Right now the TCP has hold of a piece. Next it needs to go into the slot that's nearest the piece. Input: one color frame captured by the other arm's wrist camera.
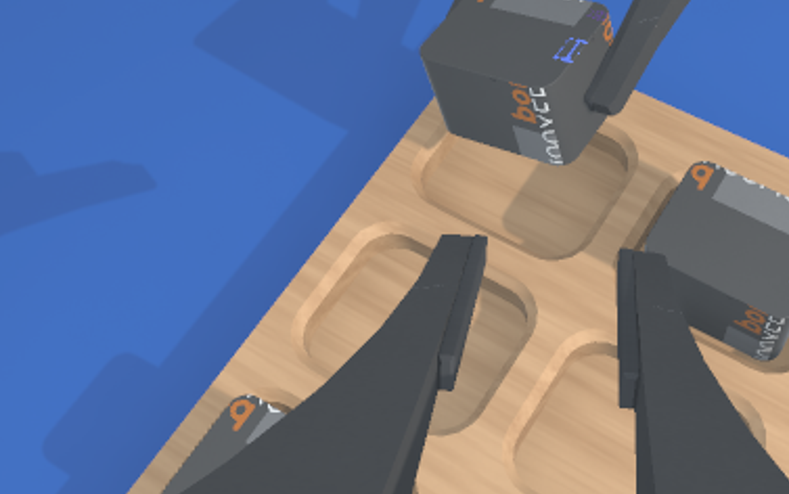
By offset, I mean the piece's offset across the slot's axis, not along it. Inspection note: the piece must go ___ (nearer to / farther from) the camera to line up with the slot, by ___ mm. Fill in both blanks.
Nearer to, 4.2 mm
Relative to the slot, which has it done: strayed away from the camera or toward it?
away
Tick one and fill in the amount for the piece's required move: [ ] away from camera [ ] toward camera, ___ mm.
Toward camera, 4.2 mm
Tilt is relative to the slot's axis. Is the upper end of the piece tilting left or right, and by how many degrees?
Left, 10 degrees
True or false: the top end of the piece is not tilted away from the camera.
False
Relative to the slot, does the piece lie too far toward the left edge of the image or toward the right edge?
It lies too far toward the right edge.
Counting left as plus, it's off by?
-2.7 mm
